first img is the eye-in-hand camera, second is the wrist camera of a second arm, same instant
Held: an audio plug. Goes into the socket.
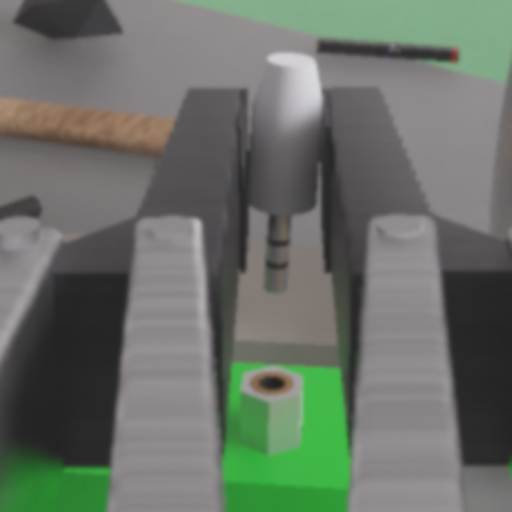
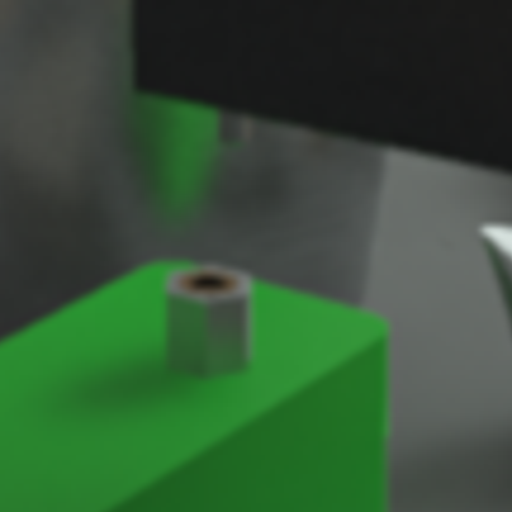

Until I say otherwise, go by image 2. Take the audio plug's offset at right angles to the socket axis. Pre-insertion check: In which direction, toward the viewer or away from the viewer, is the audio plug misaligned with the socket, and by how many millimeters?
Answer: Toward the viewer, 1.4 mm
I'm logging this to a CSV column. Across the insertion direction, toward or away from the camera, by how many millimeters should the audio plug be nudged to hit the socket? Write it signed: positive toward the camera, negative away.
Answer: -1.4
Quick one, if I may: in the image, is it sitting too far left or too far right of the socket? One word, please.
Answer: right
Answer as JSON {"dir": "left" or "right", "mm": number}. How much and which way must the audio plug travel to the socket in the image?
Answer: {"dir": "left", "mm": 2.6}
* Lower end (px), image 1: [274, 291]
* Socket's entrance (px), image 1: [271, 383]
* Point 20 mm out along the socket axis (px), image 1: [274, 261]
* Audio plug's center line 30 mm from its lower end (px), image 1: [288, 95]
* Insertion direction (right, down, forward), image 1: [-0.02, 0.98, 0.21]
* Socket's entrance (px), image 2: [208, 283]
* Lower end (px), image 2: [233, 141]
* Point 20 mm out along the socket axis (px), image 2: [209, 107]
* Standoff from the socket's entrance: 16.7 mm
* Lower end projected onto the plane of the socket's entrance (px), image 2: [232, 288]
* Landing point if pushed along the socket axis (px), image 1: [272, 394]
